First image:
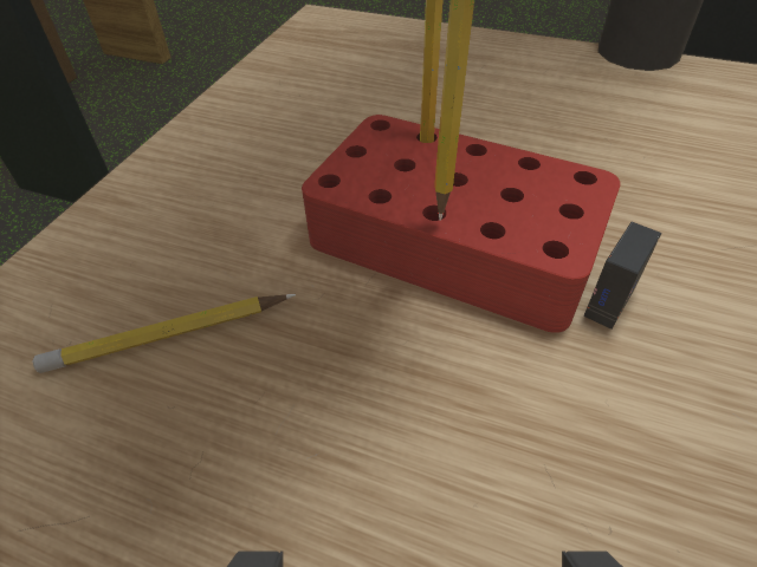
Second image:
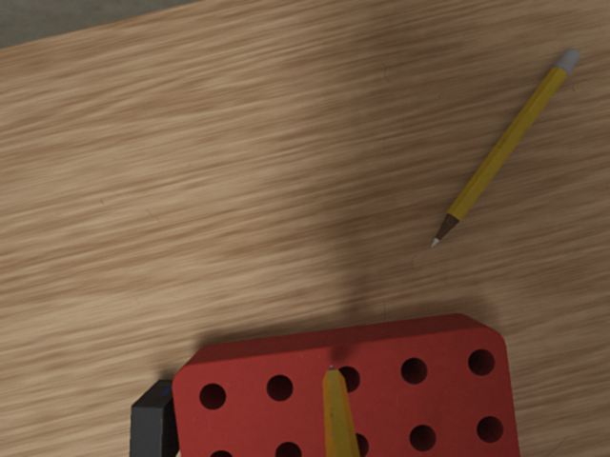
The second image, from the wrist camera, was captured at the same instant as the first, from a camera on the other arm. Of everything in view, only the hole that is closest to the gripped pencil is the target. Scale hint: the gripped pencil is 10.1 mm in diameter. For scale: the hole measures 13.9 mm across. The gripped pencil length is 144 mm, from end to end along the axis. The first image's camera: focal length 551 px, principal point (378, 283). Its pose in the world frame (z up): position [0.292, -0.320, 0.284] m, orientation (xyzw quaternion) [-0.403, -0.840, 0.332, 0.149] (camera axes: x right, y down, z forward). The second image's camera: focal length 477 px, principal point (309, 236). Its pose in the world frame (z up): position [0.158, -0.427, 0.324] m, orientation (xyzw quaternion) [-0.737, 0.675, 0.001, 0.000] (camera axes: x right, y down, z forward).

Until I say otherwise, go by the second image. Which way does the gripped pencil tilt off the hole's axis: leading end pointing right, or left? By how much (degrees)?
Right, 1°

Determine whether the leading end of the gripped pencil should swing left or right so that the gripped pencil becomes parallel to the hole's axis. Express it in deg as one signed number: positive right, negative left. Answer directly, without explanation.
-1

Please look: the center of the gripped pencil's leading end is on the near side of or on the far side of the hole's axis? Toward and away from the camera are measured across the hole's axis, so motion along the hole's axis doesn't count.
Near side

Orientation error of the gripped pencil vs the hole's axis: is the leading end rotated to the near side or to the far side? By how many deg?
0°
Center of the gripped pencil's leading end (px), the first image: (440, 219)
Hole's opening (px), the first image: (434, 212)
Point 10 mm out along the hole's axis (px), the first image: (435, 199)
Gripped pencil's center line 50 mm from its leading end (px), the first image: (448, 141)
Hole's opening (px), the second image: (346, 379)
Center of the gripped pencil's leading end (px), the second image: (331, 366)
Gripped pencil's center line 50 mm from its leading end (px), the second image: (336, 401)
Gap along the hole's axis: 4 mm
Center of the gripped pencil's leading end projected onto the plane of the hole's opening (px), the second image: (331, 364)
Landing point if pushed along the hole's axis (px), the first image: (439, 225)

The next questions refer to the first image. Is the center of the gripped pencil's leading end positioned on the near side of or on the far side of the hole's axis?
Near side

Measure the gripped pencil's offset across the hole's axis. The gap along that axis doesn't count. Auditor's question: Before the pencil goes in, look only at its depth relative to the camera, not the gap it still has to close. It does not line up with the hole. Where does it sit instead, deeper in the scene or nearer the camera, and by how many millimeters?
Nearer the camera, 11 mm
